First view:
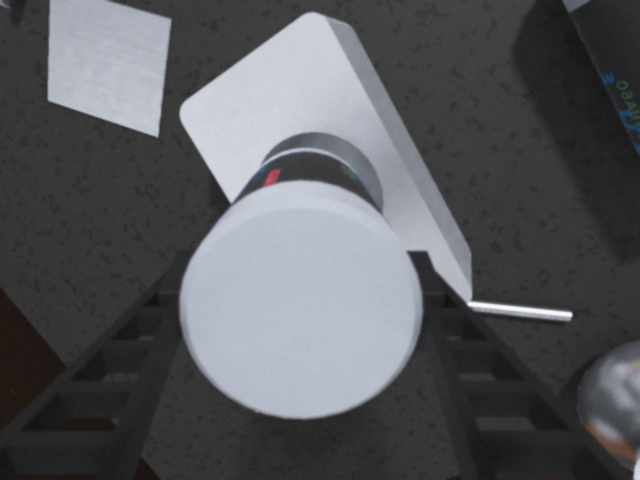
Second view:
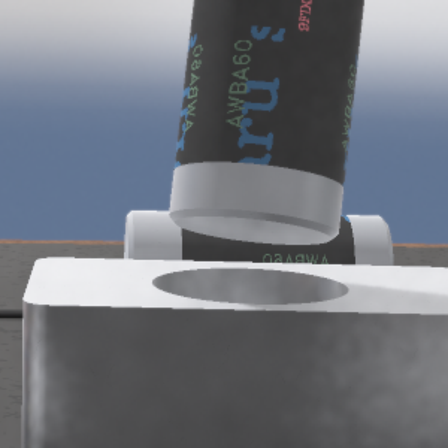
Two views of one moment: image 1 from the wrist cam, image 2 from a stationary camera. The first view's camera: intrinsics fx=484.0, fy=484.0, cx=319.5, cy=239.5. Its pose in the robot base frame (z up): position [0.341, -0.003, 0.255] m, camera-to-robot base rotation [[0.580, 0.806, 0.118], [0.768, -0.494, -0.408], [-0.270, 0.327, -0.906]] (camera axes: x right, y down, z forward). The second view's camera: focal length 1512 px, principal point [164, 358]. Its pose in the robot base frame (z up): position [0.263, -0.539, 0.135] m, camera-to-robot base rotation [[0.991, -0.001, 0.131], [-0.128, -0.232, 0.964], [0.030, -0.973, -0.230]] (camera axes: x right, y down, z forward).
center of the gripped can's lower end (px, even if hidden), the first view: [306, 210]
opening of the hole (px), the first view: [316, 200]
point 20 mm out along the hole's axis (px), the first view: [303, 212]
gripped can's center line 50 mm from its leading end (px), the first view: [304, 244]
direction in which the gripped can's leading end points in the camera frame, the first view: [-0.02, -0.28, 0.96]
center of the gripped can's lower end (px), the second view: [252, 231]
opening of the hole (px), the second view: [250, 285]
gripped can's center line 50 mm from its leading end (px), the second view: [270, 71]
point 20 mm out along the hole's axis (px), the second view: [252, 221]
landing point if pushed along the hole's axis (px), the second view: [250, 285]
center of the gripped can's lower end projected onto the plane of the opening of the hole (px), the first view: [317, 200]
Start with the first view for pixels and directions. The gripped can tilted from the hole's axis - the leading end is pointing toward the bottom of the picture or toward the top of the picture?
down
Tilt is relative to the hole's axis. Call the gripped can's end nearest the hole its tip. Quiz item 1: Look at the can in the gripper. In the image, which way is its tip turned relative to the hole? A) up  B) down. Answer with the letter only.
B
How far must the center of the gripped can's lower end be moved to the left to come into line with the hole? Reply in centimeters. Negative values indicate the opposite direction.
0.03
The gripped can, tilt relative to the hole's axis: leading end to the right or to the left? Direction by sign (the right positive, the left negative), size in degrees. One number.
-17
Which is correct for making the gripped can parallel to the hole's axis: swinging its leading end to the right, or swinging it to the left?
right
